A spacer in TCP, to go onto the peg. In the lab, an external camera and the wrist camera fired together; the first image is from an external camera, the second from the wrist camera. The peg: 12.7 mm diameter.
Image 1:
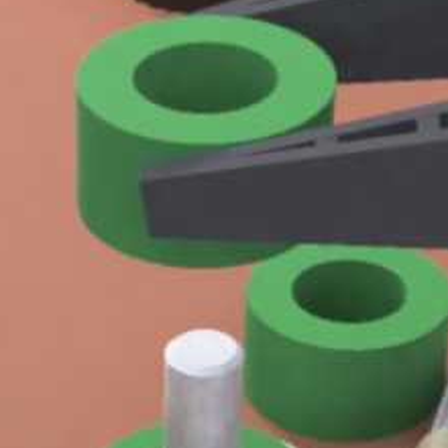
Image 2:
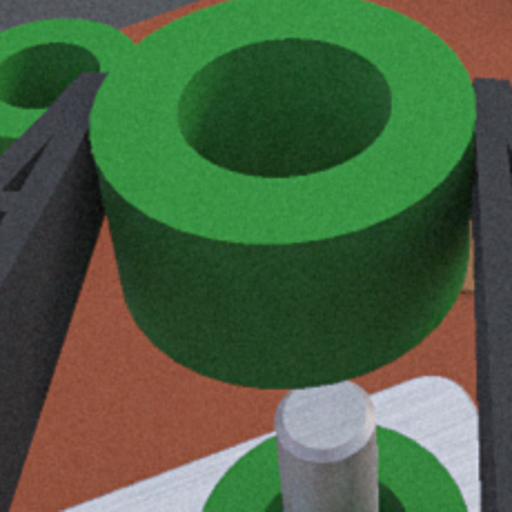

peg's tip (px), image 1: (204, 348)
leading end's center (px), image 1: (201, 201)
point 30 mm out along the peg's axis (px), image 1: (209, 186)
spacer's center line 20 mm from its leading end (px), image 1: (205, 85)
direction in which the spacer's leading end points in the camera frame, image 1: [0.04, 0.74, 0.67]
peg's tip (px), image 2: (325, 412)
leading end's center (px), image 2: (296, 248)
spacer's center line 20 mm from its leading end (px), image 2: (286, 113)
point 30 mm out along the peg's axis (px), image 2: (313, 247)
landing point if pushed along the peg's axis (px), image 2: (309, 405)
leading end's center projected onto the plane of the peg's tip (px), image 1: (197, 355)
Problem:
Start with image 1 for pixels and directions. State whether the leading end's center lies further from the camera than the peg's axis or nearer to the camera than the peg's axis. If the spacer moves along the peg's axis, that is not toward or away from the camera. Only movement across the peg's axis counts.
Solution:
nearer
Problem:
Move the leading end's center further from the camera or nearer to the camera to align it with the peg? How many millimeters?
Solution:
further, 2 mm
